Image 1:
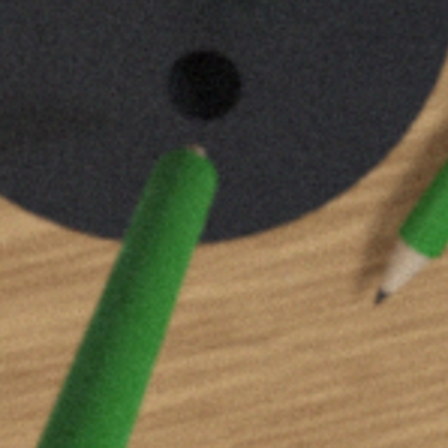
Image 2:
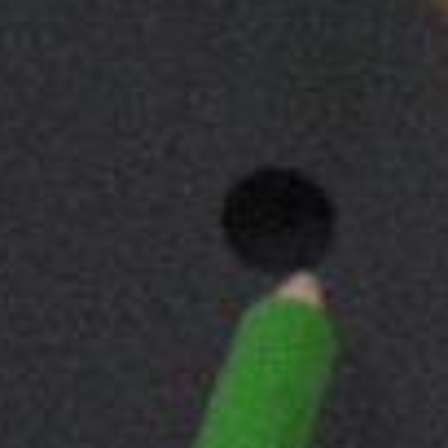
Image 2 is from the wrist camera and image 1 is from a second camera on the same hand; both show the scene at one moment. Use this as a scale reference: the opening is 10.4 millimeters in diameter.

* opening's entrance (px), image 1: [204, 85]
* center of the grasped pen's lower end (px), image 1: [197, 145]
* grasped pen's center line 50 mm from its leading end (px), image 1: [139, 296]
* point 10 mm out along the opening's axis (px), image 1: [198, 114]
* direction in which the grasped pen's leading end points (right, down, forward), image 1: [0.09, -0.33, 0.94]
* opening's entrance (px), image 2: [278, 221]
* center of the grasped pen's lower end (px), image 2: [310, 270]
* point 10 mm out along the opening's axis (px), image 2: [268, 265]
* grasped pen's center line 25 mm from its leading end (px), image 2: [263, 409]
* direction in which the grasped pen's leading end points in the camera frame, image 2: [0.13, -0.51, 0.85]
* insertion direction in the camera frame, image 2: [0.06, -0.47, 0.88]
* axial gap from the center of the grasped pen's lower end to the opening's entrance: 11.5 mm
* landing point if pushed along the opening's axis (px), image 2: [320, 219]
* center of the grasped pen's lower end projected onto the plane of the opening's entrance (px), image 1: [204, 111]

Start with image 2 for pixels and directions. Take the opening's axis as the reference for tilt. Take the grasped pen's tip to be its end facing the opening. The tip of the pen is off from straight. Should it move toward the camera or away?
away

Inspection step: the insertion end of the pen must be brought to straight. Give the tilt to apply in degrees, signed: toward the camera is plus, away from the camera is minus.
-4°

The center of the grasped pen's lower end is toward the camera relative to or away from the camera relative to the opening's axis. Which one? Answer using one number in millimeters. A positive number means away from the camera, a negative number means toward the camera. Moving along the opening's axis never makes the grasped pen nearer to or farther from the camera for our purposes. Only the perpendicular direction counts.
-1.0

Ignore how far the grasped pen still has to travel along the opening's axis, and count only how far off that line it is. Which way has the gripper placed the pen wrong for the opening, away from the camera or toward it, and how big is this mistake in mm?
Toward the camera, 1.0 mm.
